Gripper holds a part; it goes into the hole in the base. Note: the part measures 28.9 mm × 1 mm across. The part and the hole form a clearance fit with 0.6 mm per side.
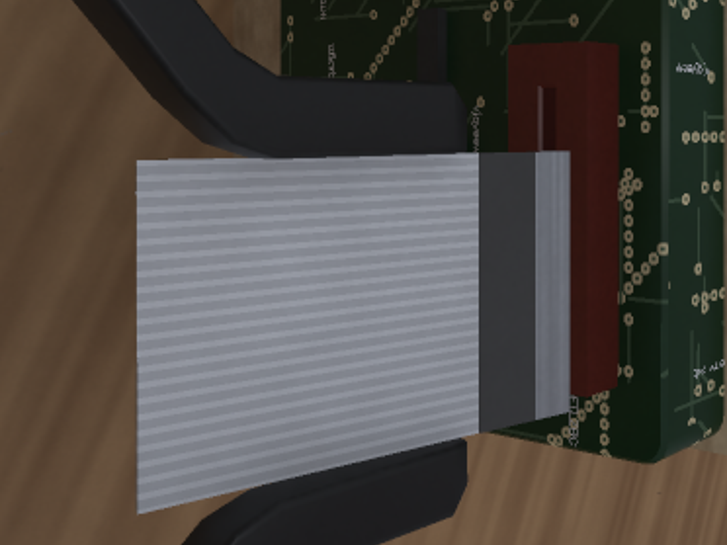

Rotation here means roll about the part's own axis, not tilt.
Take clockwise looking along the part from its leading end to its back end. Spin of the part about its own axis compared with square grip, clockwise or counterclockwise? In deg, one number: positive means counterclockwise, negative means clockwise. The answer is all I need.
0
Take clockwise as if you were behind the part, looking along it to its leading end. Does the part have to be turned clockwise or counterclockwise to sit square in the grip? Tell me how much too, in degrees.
0 deg
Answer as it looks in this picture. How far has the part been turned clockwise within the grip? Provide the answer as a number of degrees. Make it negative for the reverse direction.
0
